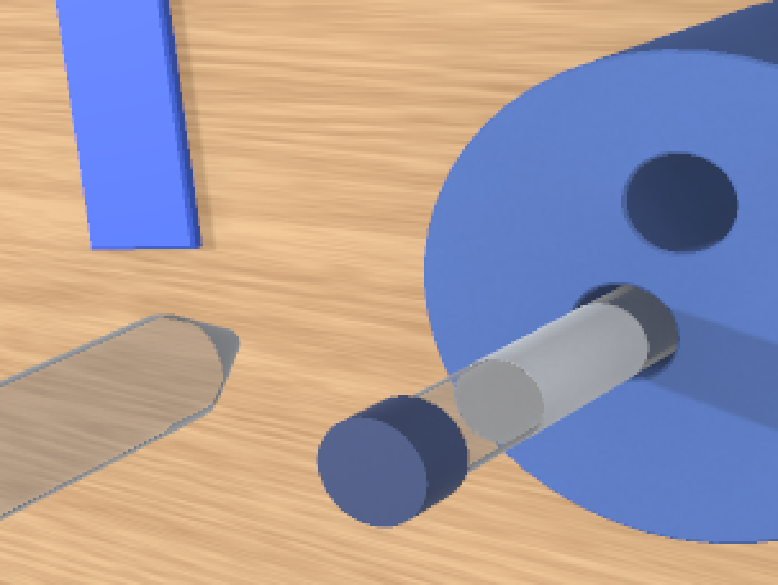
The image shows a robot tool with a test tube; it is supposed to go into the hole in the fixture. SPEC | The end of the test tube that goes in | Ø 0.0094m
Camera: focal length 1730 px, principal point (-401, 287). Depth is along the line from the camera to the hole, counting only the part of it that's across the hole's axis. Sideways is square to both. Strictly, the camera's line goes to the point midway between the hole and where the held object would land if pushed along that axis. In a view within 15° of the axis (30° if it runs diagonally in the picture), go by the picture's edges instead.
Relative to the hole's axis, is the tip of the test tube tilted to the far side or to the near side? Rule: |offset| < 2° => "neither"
neither
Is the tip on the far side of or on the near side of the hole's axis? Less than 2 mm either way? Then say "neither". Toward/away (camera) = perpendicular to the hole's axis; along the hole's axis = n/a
neither
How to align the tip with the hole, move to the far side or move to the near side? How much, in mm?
near side, 0.9 mm
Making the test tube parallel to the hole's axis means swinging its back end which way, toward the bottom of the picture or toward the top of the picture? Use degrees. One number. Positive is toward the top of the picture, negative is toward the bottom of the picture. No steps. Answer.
1
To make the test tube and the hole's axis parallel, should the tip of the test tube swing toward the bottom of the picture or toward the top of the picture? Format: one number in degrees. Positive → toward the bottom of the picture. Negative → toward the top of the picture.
1
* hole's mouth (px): (679, 204)
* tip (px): (227, 341)
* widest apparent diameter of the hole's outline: 112 px
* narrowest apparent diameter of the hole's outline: 98 px
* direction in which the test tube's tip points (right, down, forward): [0.77, -0.24, 0.60]
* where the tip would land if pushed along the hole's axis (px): (643, 160)
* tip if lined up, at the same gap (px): (269, 401)
